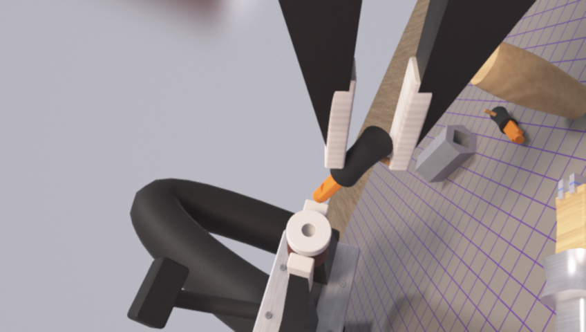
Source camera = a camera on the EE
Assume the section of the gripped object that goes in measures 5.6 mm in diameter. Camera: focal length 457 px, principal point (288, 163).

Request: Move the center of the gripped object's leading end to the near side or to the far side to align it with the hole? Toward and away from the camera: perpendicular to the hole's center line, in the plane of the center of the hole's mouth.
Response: near side
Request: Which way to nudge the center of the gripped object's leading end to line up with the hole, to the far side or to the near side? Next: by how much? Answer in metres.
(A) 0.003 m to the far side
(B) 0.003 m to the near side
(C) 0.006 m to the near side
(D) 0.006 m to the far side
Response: C
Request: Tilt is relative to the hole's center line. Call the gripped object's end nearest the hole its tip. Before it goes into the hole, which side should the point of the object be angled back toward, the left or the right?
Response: It should be angled back toward the right.
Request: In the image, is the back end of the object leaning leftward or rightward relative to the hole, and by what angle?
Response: Rightward, 22°
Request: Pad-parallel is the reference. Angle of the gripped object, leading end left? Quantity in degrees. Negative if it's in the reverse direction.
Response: 22
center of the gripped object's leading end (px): (318, 197)
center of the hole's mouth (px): (308, 229)
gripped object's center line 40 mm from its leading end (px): (368, 150)
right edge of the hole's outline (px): (316, 230)
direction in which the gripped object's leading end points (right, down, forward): [-0.36, 0.45, 0.81]
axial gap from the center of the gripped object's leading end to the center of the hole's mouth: 0.020 m
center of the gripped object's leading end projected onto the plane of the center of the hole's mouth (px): (316, 217)
